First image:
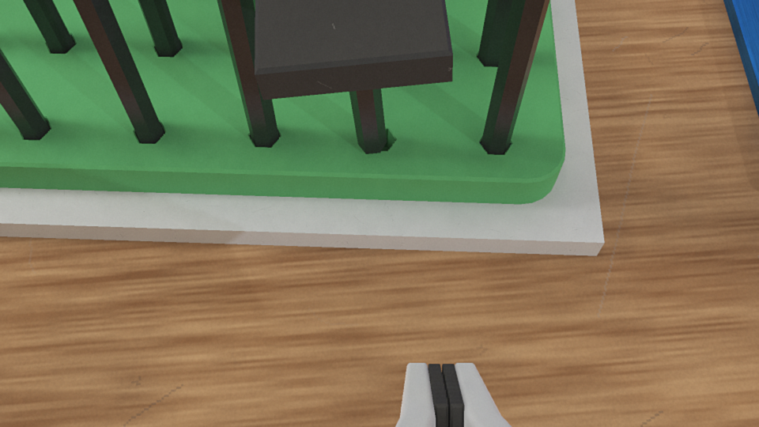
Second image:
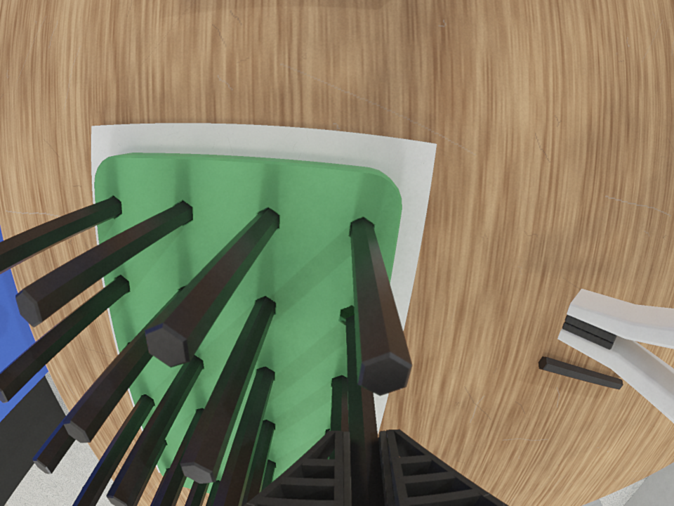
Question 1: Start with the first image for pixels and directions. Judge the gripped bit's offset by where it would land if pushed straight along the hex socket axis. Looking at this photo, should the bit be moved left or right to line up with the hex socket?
It should be moved right.

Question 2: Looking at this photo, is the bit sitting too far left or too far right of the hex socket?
It's sitting too far left.

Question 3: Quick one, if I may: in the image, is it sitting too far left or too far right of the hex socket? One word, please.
left

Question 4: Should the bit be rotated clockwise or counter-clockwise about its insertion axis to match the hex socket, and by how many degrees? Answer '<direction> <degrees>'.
clockwise 5.8

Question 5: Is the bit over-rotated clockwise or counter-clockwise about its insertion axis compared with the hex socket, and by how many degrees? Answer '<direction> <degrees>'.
counter-clockwise 5.8

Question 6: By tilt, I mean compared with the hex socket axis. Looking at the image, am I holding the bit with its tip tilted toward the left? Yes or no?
No

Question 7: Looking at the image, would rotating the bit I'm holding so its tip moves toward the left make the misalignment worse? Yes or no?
No

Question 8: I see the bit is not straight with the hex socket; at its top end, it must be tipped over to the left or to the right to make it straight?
It must be tipped to the right.

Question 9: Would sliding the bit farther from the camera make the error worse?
No

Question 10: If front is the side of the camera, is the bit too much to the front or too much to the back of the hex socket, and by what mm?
Too much to the front, 2 mm.
